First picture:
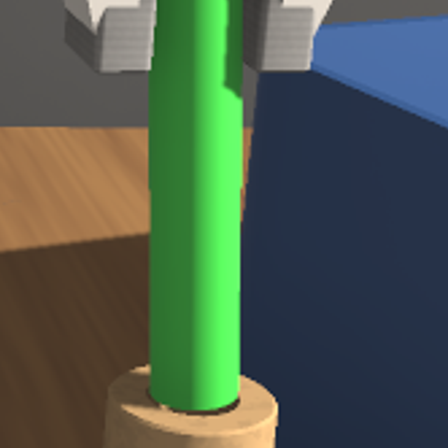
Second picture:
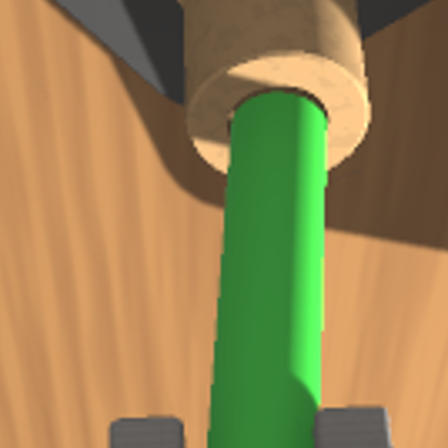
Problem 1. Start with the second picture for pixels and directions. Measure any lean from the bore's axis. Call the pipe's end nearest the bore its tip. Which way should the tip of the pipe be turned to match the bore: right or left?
Left

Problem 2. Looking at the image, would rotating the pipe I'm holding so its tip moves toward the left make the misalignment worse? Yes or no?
No

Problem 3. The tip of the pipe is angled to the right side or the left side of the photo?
It is angled to the right side.
